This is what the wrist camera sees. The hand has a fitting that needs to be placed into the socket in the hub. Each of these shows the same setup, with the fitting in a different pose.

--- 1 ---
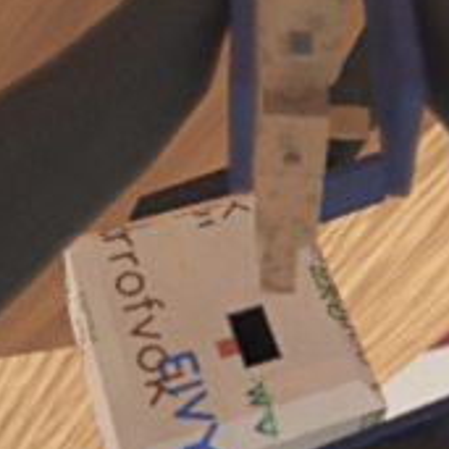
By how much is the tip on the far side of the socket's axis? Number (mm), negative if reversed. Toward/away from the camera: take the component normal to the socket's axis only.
0.7
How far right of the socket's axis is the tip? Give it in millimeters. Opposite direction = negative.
1.3
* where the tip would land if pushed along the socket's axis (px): (267, 332)
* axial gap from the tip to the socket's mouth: 11.1 mm

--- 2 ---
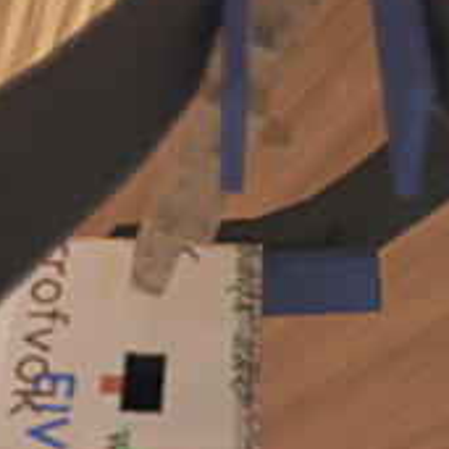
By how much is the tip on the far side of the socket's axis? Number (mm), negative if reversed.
6.6
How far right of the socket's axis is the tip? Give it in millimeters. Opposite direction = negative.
0.3
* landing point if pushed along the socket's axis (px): (146, 320)
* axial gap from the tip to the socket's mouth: 7.2 mm

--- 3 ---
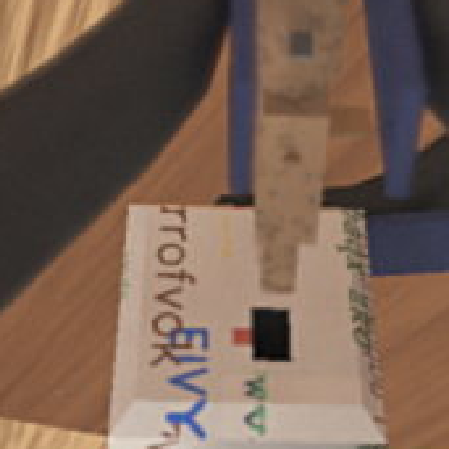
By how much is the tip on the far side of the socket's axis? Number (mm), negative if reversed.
0.0
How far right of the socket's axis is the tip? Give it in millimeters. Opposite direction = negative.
0.0
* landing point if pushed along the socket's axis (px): (271, 334)
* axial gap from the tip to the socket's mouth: 9.7 mm

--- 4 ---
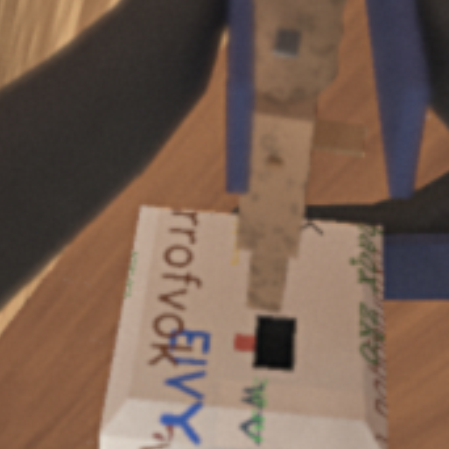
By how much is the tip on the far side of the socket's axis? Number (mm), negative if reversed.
0.4
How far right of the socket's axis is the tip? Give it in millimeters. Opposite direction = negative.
-1.2
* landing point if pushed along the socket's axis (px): (263, 337)
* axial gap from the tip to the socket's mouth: 6.7 mm

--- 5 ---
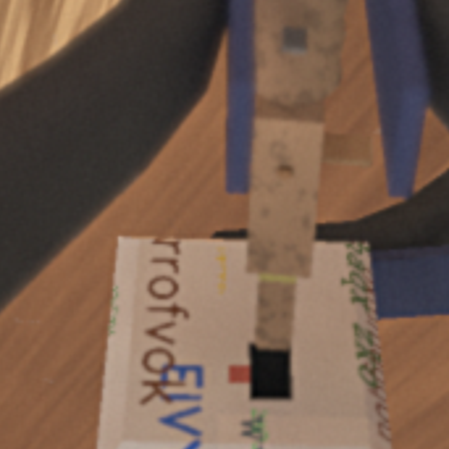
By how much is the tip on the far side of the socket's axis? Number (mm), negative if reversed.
0.1
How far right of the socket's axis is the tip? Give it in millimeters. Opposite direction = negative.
0.0
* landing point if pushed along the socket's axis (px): (270, 370)
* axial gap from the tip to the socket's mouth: 5.7 mm

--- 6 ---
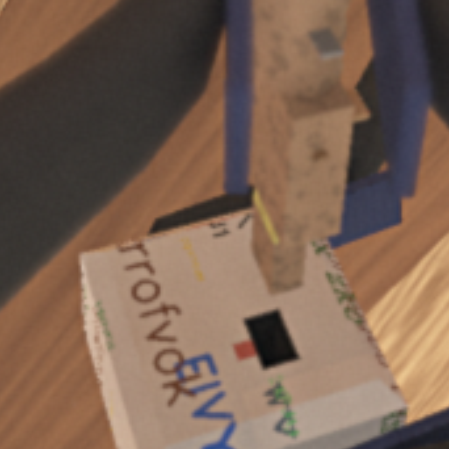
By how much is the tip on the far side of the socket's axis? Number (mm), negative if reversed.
-0.1
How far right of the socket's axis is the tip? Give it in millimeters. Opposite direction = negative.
0.0
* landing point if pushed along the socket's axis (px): (270, 339)
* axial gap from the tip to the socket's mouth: 10.5 mm

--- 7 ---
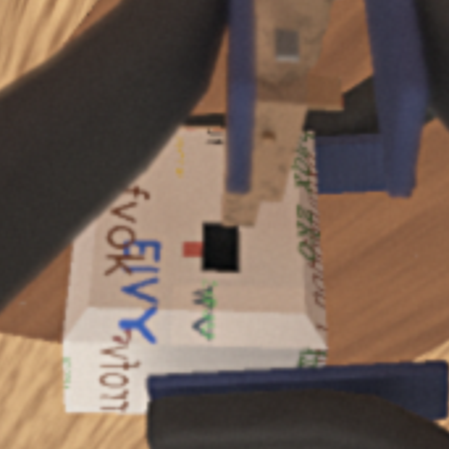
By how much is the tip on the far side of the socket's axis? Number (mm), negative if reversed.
0.0
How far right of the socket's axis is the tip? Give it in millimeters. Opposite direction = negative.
1.4
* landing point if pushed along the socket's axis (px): (233, 248)
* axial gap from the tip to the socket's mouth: 7.2 mm
